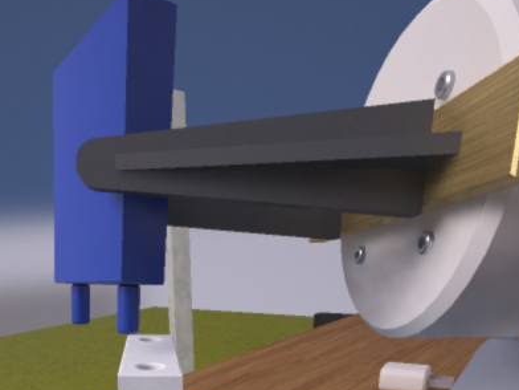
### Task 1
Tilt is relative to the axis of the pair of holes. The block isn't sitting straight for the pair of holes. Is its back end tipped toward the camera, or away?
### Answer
Away
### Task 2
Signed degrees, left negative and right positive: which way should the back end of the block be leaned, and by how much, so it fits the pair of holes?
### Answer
-3°
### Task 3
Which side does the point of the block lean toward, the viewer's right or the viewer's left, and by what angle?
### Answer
The viewer's left, 3°
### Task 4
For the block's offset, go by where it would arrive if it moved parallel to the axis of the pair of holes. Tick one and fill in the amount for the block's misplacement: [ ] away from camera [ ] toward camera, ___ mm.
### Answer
Away from camera, 14.3 mm
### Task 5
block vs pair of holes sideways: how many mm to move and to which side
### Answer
12.6 mm, right
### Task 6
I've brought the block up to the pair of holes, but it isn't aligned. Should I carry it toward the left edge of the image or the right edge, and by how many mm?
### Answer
The right edge, 12.6 mm
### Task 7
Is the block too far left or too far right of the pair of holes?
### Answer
left
